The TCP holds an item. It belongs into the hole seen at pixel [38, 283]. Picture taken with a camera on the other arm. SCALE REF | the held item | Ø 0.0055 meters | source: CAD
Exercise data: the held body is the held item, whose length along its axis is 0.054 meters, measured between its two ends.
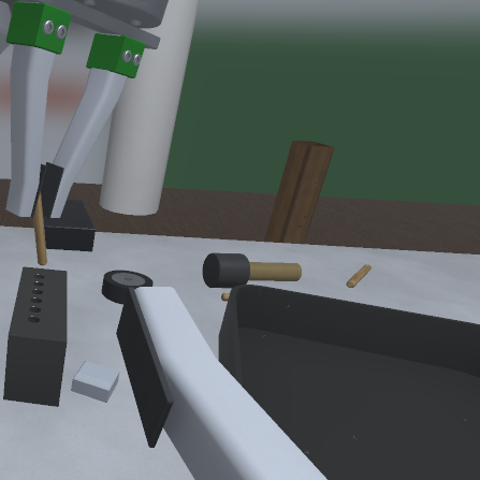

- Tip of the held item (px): (42, 263)
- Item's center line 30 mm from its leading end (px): (37, 215)
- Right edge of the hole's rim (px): (43, 284)
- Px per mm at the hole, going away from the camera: 0.7
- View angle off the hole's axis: 67°
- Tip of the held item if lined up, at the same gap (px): (38, 282)
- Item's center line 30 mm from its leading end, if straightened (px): (47, 213)
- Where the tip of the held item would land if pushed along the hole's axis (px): (42, 265)
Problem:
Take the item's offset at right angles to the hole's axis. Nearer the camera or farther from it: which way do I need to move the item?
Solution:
Nearer the camera.
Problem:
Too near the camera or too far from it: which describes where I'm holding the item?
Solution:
Too far from it.
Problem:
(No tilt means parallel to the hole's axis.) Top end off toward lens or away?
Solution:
toward
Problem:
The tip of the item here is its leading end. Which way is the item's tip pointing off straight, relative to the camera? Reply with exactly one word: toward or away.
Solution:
away
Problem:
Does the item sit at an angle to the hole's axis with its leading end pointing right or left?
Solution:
Right
